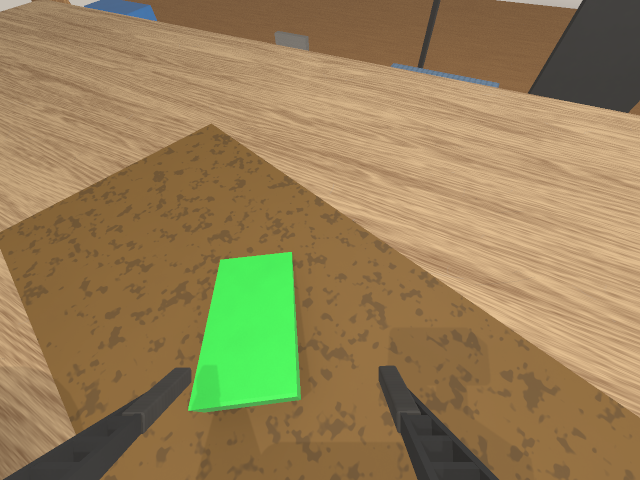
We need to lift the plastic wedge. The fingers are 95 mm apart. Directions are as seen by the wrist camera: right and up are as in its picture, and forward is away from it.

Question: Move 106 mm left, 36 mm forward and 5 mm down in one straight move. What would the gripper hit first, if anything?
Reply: The plastic wedge

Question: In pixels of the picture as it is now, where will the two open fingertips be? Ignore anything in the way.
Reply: (53, 354) and (199, 353)

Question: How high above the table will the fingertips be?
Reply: 10 mm

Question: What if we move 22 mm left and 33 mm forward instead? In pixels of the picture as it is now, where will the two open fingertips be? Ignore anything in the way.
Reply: (182, 348) and (332, 347)
